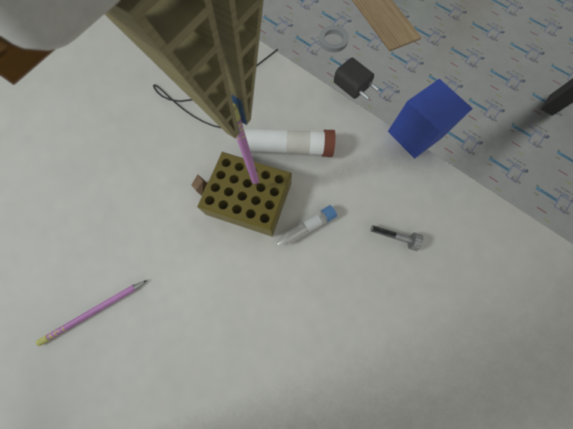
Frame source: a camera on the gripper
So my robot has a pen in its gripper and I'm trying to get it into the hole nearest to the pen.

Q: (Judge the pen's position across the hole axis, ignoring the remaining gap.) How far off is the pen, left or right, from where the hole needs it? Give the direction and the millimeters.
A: 3.3 mm left
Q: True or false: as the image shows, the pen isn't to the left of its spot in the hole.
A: False
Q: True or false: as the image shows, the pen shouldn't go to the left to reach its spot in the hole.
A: True
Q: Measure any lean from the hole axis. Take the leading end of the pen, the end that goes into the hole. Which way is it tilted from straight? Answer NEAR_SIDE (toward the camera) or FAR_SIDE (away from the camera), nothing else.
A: NEAR_SIDE
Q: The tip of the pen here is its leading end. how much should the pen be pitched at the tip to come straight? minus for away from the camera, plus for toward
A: -1.9°
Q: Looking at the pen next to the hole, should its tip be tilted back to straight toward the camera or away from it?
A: Its tip should be tilted back away from the camera.
